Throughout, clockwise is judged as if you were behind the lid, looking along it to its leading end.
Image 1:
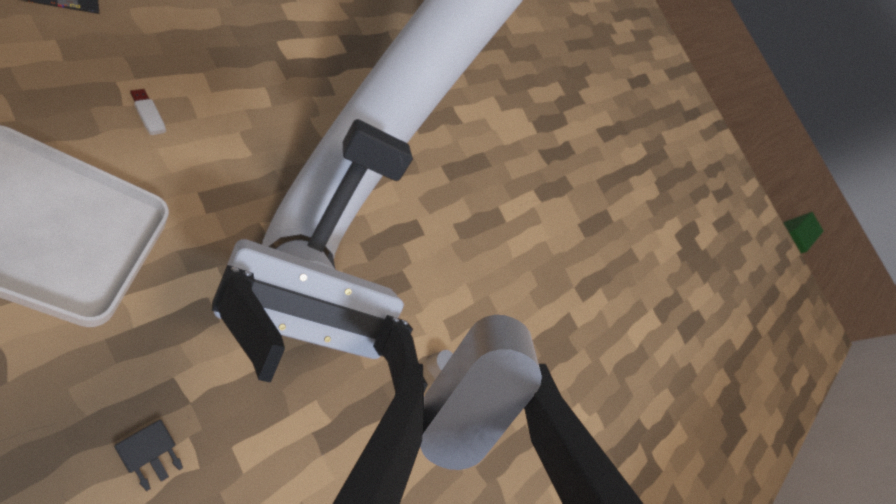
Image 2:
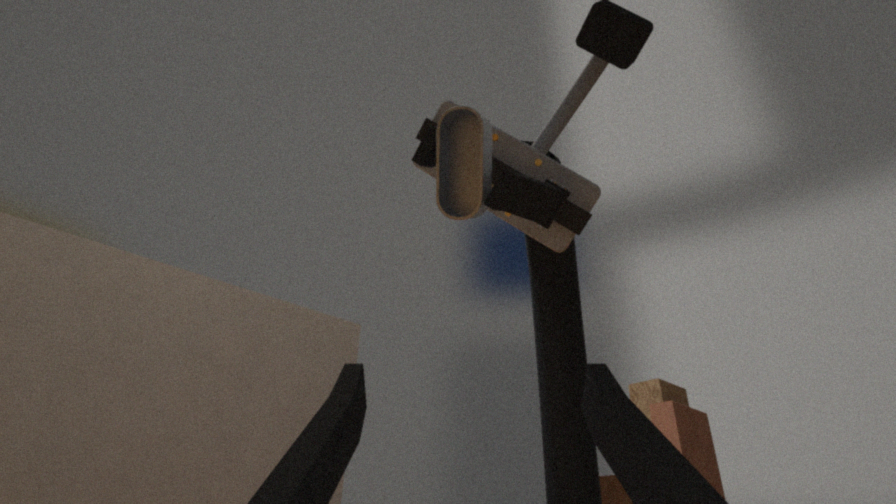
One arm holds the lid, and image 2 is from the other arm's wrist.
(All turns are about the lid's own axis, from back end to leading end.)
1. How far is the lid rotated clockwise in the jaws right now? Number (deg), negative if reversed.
29
